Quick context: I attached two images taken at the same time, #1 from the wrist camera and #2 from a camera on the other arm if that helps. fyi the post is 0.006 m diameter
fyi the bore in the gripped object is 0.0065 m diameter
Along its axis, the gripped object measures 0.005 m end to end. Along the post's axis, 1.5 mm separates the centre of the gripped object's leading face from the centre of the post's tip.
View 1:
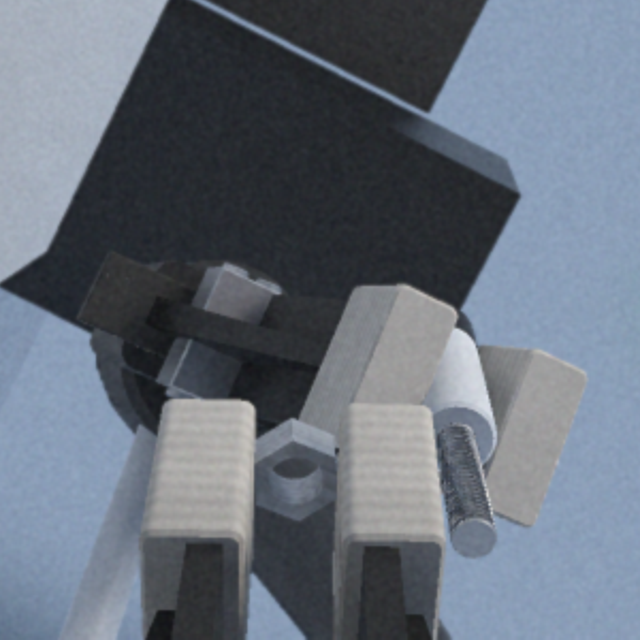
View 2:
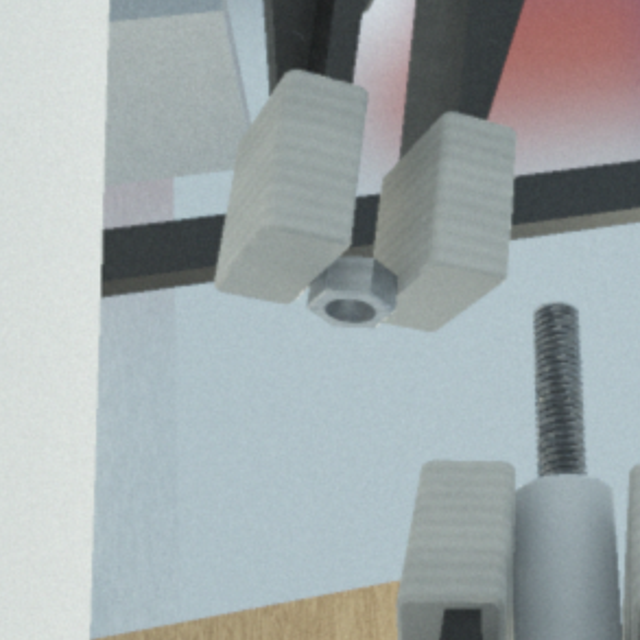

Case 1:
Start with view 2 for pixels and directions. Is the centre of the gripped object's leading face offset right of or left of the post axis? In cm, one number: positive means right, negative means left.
-2.57
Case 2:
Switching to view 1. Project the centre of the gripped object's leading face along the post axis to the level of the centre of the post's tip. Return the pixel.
(294, 449)
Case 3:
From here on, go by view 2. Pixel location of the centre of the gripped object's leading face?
(350, 311)
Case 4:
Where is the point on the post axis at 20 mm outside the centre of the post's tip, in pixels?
(550, 180)
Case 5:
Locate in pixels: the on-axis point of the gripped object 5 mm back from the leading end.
(355, 276)
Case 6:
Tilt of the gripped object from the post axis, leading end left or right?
Left
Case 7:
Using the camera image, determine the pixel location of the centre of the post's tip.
(555, 312)
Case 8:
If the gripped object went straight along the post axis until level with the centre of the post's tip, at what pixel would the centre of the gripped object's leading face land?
(349, 321)
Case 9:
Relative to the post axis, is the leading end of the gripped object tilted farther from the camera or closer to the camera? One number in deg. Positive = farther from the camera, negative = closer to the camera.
0.6
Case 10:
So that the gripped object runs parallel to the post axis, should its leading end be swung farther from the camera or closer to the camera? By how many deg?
Closer, 0.6°
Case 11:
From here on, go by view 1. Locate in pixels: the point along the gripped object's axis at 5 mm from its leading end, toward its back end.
(295, 480)
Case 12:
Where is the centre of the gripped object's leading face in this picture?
(294, 456)
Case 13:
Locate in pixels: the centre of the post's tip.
(474, 539)
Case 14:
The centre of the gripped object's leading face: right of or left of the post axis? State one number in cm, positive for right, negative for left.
-2.12
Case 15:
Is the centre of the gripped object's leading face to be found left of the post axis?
Yes
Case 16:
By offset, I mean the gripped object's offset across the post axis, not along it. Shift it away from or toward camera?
Away
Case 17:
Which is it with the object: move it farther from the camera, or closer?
Move it farther from the camera, 14.6 mm.
